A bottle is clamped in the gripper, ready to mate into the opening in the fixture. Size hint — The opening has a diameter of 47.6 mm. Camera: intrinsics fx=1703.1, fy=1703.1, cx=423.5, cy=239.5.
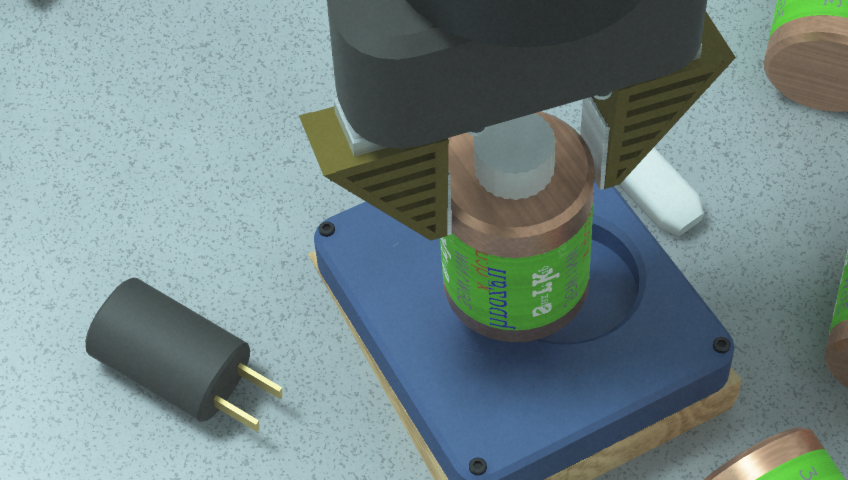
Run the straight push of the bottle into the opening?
Not yet. Tilt the bottle's back end 2.8 degrees farther from the camera, pivoting on its leading end. Move the bottle 14.3 mm right and 10.6 mm farther from the camera. Then guide it straight in.
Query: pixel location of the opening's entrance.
[563, 274]
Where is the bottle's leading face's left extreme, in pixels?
[450, 280]
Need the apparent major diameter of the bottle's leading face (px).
131 px
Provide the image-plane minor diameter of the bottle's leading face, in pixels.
111 px
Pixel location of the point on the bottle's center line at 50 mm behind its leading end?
[514, 187]
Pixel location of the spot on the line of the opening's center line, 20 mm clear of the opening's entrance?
[565, 236]
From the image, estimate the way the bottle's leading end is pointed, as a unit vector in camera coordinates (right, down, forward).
[0.05, 0.55, 0.83]
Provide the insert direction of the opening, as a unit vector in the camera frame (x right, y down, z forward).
[0.03, 0.59, 0.81]
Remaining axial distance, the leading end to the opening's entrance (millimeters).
10.1 mm
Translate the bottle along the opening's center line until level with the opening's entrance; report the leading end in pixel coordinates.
[515, 301]
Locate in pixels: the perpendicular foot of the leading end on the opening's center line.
[564, 255]
